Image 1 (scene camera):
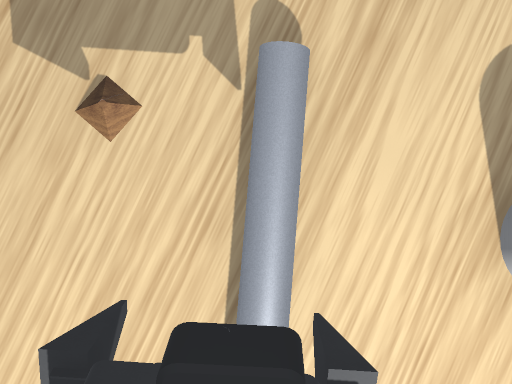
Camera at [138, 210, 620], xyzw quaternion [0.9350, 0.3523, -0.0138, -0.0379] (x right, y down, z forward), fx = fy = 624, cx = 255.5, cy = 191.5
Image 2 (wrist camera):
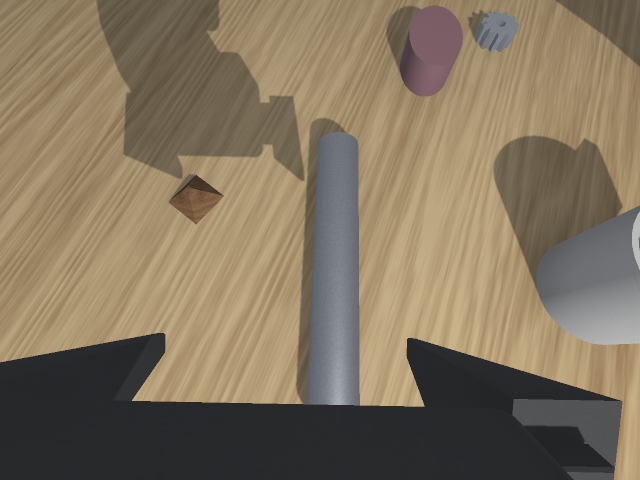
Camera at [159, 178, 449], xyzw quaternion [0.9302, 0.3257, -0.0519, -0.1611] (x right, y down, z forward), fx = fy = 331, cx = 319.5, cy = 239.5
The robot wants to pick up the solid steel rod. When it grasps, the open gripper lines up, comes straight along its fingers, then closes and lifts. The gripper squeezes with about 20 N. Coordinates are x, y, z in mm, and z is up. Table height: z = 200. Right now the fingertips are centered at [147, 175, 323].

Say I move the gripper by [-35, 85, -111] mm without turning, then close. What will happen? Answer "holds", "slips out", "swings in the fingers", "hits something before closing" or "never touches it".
swings in the fingers
